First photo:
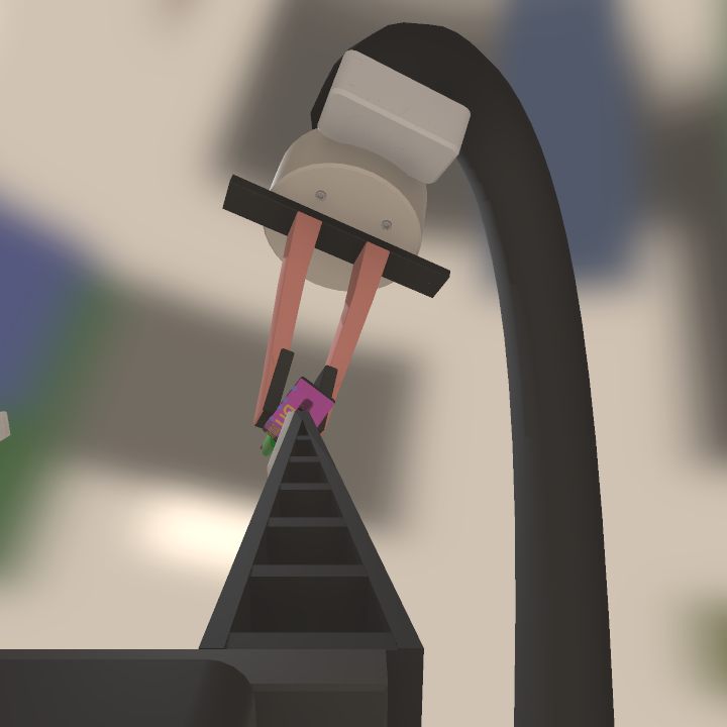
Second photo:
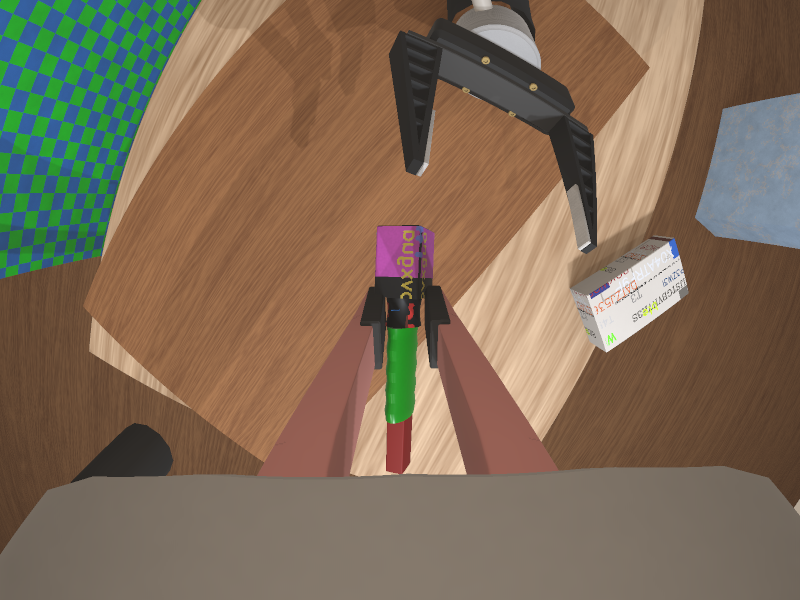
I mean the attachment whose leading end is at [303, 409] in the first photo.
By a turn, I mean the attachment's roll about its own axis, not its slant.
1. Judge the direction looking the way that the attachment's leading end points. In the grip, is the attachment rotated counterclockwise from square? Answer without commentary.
yes
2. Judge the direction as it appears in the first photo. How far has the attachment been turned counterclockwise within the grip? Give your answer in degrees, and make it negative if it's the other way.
-18
